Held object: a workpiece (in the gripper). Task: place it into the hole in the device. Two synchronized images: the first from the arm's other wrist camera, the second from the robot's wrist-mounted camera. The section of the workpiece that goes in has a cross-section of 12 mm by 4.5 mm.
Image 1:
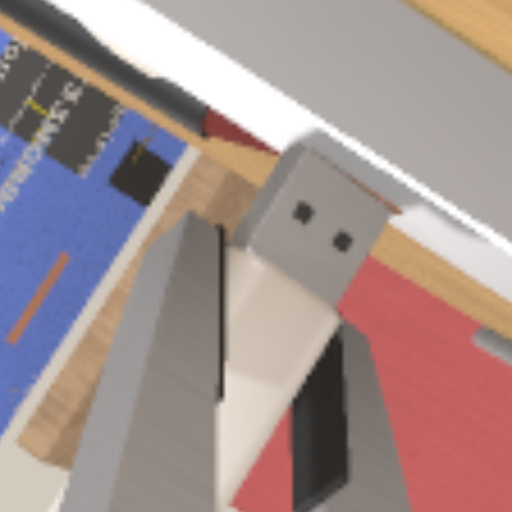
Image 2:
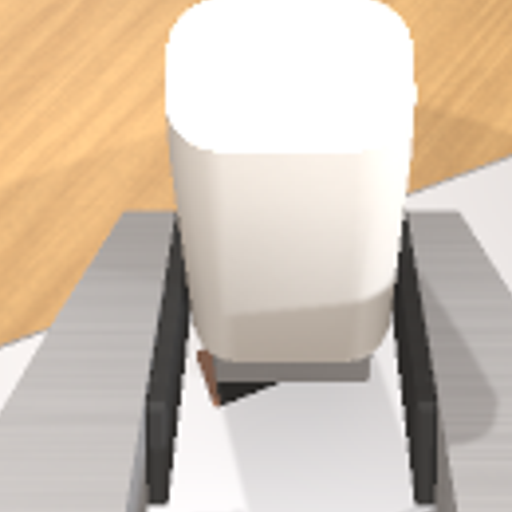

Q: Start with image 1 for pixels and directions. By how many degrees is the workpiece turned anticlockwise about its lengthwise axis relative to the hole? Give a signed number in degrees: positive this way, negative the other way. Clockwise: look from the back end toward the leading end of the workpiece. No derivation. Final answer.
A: -22
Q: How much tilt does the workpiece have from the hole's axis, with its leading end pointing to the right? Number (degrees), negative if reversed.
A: -1
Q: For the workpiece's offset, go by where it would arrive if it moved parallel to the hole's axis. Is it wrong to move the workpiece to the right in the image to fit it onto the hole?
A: No
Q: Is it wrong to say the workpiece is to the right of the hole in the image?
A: Yes
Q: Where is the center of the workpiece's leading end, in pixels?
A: [342, 176]
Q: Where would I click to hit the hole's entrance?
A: [350, 181]
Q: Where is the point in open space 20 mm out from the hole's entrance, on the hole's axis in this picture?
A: [243, 349]
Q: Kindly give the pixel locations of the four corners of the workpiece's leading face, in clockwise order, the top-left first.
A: [288, 142], [308, 145], [395, 211], [374, 207]
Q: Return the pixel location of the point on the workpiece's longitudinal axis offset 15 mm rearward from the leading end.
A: [264, 303]
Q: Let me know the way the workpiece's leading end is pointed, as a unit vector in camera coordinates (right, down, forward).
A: [0.52, -0.85, 0.09]
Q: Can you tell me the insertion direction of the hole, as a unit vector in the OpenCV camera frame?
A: [0.53, -0.84, 0.07]
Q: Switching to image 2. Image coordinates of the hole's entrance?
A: [277, 351]
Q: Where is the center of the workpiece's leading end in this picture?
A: [292, 354]
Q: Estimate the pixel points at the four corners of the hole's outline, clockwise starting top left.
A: [194, 351], [337, 296], [360, 350], [214, 409]
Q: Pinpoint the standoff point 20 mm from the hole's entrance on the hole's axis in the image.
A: [275, 240]
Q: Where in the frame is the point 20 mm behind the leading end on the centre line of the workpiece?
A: [291, 250]
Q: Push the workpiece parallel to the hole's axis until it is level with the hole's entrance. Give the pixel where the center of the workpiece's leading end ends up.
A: [292, 355]
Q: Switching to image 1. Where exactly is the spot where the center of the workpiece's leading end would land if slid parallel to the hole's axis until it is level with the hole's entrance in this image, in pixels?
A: [343, 175]
